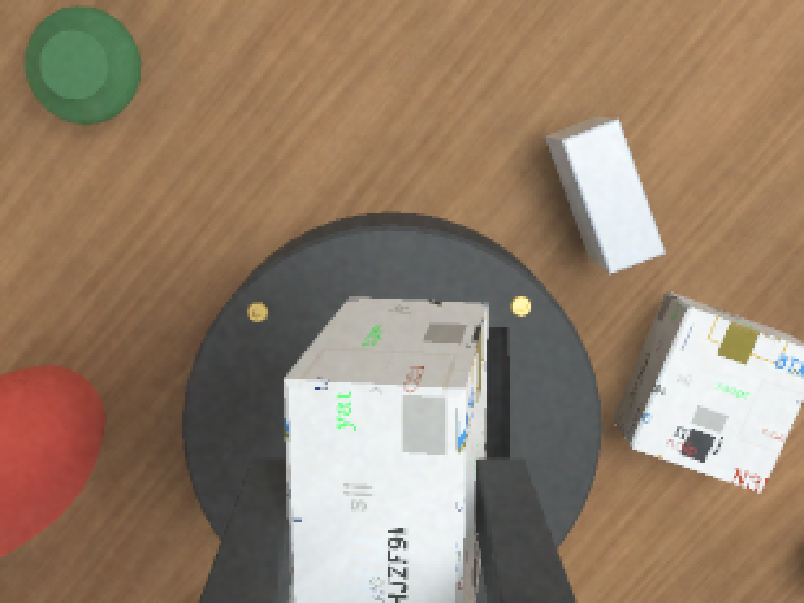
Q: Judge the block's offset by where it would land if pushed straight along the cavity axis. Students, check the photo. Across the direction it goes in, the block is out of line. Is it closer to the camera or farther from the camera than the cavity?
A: Closer
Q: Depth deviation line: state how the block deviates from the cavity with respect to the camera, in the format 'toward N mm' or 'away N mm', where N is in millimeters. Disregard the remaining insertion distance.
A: toward 31.2 mm
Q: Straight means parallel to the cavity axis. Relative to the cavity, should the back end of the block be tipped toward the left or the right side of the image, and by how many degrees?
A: Toward the right side, 10 degrees
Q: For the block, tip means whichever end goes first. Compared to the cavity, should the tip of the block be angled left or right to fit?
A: Left.
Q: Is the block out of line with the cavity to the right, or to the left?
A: left
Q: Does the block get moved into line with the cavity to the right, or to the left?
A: right
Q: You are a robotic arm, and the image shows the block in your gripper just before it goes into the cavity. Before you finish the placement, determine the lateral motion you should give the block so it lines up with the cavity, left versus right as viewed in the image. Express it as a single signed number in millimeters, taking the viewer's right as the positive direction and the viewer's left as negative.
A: +10.1 mm
